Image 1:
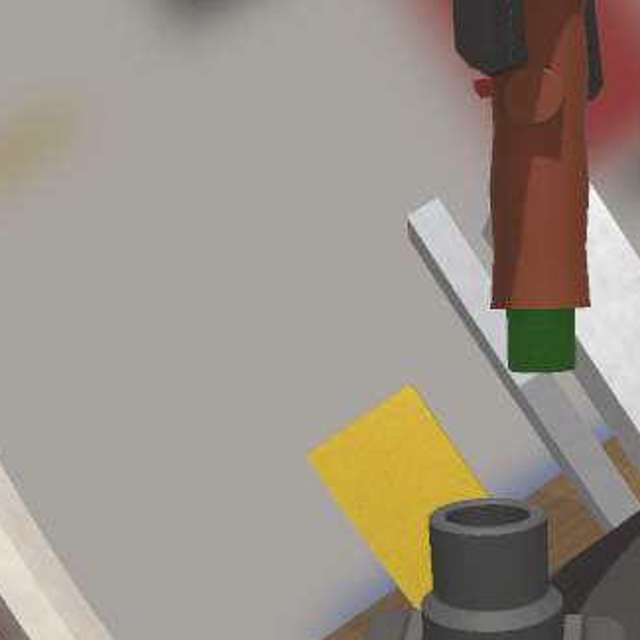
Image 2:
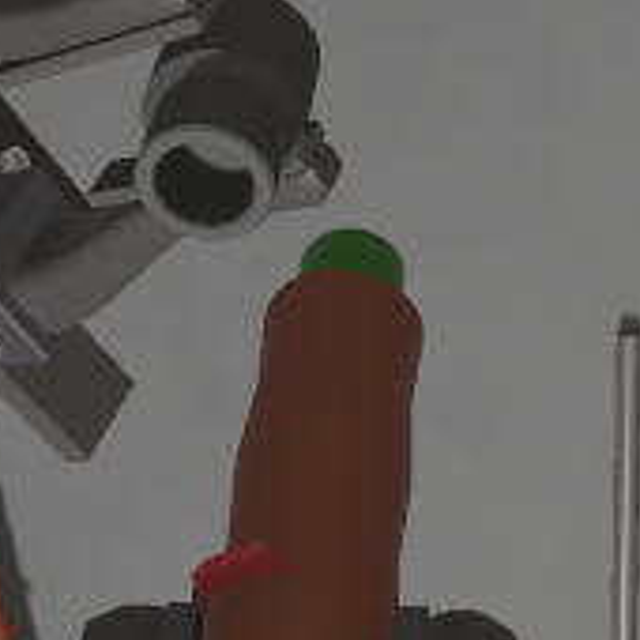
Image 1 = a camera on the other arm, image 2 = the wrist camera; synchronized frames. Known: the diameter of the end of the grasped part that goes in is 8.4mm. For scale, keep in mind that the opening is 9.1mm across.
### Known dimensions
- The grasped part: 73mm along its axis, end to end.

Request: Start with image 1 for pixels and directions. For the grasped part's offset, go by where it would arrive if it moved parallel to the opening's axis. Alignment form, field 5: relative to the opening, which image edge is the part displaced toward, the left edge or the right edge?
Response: Right edge
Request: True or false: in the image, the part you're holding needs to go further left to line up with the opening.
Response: True
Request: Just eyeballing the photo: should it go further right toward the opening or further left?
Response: It should go further left.
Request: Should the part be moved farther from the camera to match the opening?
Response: No
